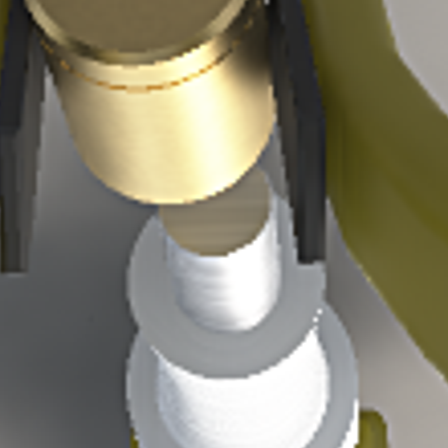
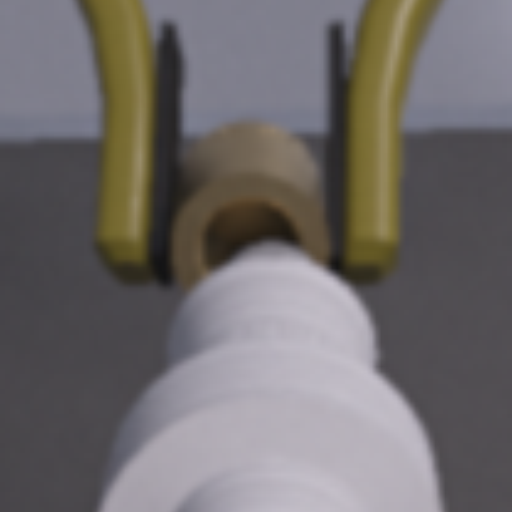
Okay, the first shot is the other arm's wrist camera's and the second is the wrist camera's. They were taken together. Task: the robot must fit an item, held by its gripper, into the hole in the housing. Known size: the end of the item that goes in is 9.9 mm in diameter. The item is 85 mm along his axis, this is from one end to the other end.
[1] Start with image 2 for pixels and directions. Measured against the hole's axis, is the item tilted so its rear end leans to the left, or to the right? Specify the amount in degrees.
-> 1° left
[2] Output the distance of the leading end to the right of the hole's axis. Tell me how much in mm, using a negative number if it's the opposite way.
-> 1.9
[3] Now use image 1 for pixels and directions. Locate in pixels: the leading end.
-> (214, 201)
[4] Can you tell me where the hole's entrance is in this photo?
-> (171, 100)
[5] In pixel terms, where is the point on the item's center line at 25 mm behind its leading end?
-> (229, 301)
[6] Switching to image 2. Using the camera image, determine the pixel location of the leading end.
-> (271, 292)
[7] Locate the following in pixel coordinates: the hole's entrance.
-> (250, 248)
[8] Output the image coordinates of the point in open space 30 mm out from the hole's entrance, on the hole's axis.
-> (253, 342)
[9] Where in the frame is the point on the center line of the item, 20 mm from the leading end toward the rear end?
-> (271, 362)
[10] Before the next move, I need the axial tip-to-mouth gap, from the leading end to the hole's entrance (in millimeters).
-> 18.3
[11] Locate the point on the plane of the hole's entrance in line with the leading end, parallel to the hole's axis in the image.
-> (268, 239)
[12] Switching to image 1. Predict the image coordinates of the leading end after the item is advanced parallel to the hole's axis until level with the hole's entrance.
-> (196, 110)
